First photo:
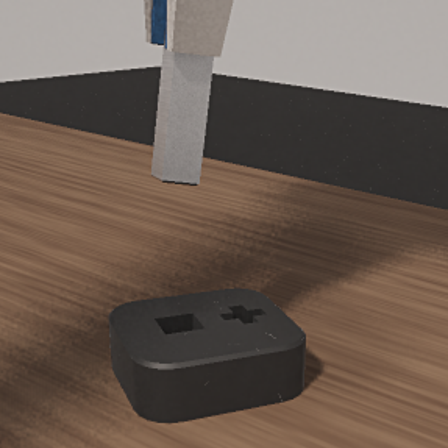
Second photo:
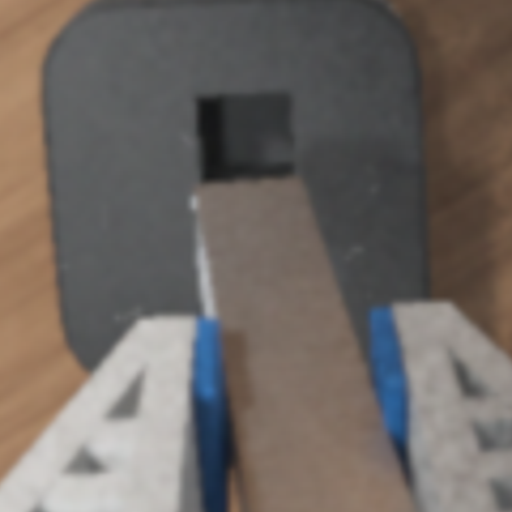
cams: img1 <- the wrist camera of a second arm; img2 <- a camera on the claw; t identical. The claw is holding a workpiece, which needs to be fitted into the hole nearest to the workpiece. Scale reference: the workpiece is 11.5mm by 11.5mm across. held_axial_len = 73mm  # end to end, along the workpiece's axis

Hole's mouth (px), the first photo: [179, 323]
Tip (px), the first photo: [174, 181]
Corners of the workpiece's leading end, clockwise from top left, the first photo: [153, 177], [185, 181], [195, 186], [163, 182]
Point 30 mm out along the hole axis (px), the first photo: [176, 234]
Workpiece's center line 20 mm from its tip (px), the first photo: [181, 113]
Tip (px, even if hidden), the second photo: [249, 227]
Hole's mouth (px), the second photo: [245, 140]
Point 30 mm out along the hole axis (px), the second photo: [242, 191]
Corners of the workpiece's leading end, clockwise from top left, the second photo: [200, 189], [293, 181], [297, 264], [206, 272]
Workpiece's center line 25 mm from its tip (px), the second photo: [275, 335]
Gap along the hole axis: 46.3 mm
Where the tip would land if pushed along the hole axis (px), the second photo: [252, 141]
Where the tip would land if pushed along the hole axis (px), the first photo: [179, 322]
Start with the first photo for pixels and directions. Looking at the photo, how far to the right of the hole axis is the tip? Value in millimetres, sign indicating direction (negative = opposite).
-0.1
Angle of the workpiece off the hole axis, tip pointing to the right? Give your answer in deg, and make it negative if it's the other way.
-7.9
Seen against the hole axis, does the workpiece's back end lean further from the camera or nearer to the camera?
Further
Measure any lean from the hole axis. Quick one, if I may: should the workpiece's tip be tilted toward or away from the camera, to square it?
Away
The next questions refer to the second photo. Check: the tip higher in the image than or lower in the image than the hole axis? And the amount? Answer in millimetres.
0.2 mm lower
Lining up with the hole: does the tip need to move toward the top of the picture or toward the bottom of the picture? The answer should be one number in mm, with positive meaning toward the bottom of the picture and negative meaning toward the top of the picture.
-0.2
